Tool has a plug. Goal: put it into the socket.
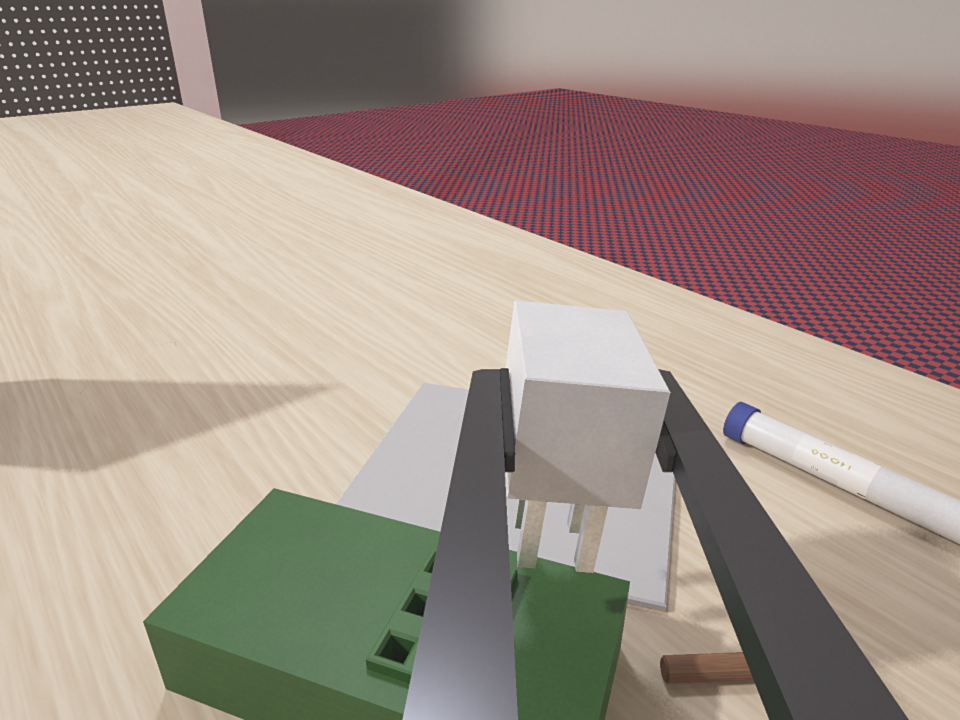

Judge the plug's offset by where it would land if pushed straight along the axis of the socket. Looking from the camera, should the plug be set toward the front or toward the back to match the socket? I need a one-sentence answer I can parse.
It should be set toward the front.
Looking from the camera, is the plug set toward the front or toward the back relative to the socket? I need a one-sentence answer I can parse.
It is set toward the back.
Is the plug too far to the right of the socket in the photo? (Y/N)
Y
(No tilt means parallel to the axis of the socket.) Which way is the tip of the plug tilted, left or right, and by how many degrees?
Left, 6 degrees
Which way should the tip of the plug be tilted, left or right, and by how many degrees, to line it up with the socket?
Right, 6 degrees
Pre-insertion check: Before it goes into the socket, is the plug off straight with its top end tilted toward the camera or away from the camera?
Its top end is tilted 3° away from the camera.
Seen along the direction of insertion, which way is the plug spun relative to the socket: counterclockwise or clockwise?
It's spun counterclockwise.
